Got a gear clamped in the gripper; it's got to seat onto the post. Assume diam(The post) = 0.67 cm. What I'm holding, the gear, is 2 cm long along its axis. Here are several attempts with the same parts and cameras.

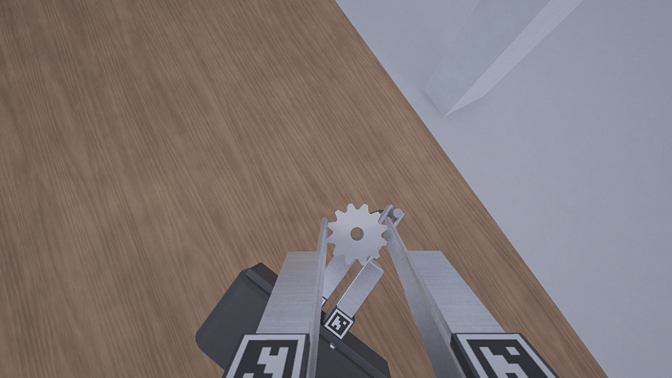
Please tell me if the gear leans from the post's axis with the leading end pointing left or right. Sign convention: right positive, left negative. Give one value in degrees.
0

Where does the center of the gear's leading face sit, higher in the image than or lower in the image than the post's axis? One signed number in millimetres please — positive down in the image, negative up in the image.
13.1

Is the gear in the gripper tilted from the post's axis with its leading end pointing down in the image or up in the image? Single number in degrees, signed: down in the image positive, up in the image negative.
0

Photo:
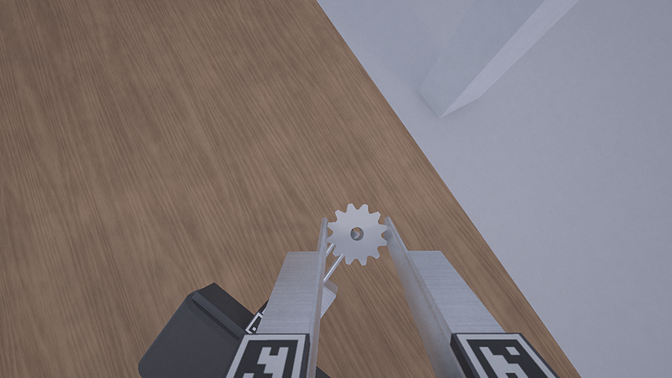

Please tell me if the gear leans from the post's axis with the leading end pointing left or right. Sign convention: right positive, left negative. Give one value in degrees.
0

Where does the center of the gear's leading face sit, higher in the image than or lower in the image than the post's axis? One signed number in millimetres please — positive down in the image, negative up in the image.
-1.8

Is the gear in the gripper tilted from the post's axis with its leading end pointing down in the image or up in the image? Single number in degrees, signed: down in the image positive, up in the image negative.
0

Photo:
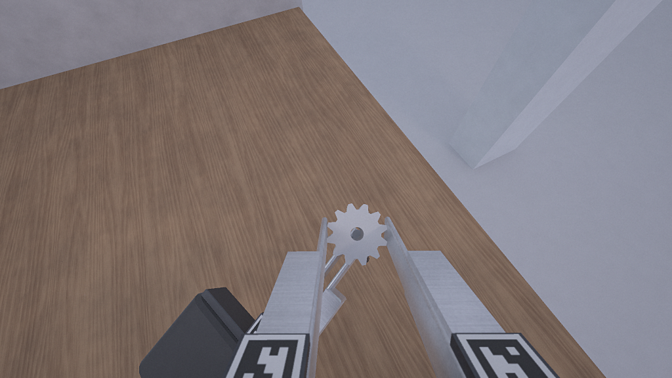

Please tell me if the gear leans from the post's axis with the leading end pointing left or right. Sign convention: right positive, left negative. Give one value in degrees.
-7

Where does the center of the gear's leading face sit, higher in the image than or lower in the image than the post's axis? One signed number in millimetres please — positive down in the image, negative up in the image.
-0.2

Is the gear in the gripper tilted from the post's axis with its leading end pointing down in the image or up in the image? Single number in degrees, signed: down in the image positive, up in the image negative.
-13

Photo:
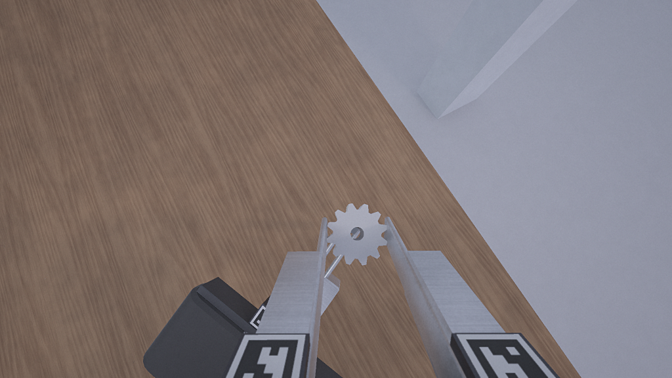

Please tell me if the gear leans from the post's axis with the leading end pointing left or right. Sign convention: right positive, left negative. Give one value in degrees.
-1

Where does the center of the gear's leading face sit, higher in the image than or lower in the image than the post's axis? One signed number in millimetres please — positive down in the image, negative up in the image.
2.4

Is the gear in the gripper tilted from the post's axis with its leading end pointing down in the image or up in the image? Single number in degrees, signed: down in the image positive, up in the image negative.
0

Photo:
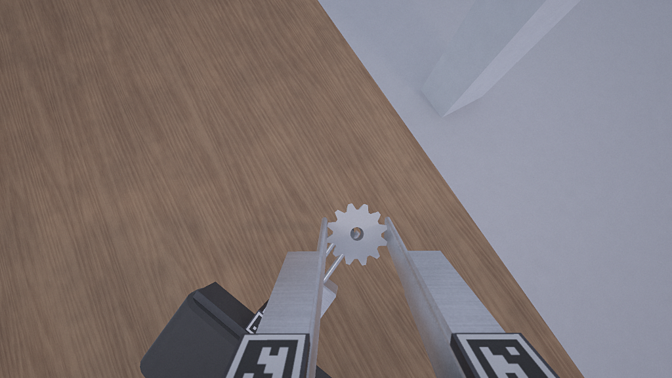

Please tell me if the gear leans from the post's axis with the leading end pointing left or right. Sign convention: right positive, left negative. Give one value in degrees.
-1

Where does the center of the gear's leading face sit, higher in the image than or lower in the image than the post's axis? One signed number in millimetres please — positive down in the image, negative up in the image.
-1.5

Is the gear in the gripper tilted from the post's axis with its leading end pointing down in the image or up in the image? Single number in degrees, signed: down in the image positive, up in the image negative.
0

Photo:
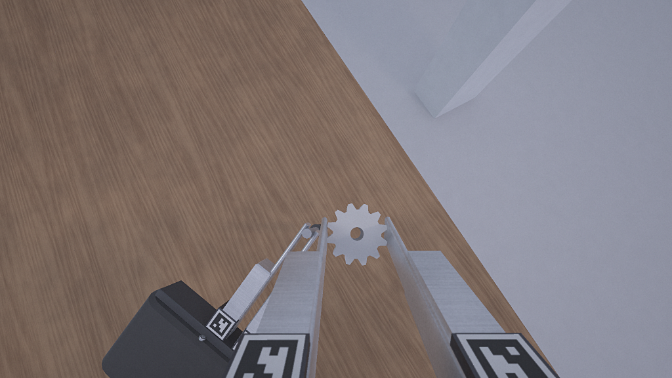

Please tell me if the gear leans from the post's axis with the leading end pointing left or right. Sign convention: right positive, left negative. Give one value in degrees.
0

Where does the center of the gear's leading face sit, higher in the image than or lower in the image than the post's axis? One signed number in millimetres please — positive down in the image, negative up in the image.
-1.2

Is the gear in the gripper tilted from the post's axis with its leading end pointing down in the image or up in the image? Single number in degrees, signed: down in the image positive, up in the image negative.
0

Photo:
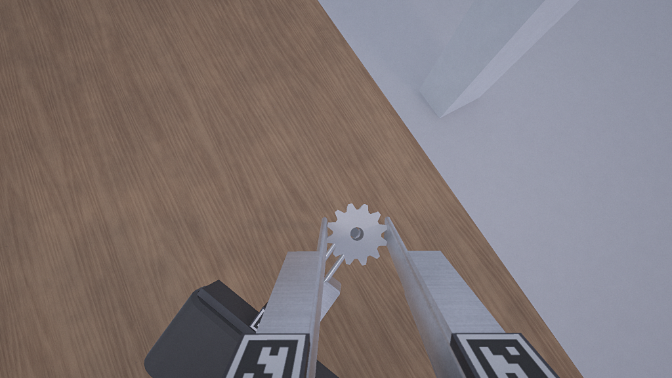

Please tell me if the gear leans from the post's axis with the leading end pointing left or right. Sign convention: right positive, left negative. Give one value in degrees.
0

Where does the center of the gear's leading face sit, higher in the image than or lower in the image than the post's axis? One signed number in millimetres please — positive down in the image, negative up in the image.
0.0

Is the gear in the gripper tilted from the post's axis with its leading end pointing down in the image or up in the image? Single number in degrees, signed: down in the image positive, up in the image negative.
0

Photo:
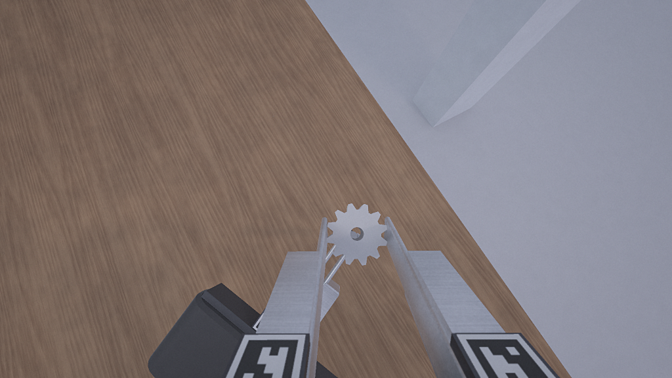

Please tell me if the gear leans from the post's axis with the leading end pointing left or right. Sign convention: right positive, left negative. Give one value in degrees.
1

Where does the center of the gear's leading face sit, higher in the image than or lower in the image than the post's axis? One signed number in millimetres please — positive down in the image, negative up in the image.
-2.5

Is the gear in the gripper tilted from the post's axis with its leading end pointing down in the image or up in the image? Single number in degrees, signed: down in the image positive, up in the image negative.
-2
